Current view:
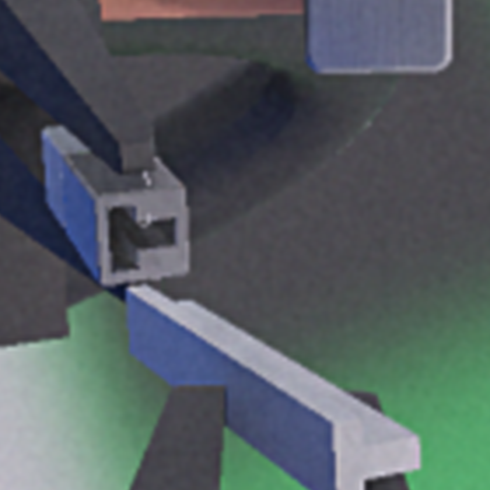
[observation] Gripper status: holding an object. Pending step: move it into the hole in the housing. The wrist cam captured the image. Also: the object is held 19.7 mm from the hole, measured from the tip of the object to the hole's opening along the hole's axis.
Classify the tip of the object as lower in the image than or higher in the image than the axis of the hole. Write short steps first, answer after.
Tip at (159, 316), hole at (142, 236)
Gap along the axis ≈ 19.7 mm
Pushed straight in, it lands at (121, 262)
Its miss has a component of 23.6 px down in the image
Scale that way ≈ 7.13 px/mm
Offset = 23.6 / 7.13 = 3.3 mm
Final answer: Lower

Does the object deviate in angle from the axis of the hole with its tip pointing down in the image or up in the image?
Down

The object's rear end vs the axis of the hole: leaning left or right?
Right

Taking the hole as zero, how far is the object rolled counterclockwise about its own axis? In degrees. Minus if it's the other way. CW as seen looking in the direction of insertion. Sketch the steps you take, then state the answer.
Across its tip, its midline runs from (157, 283) to (161, 348)
Matched to the hole, that would run from (156, 284) to (162, 348)
So it's rolled about 2° clockwise
Final answer: -2

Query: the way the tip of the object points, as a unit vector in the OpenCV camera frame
[-0.37, -0.10, 0.93]

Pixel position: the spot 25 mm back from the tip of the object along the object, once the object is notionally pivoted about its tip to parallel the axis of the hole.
(220, 401)
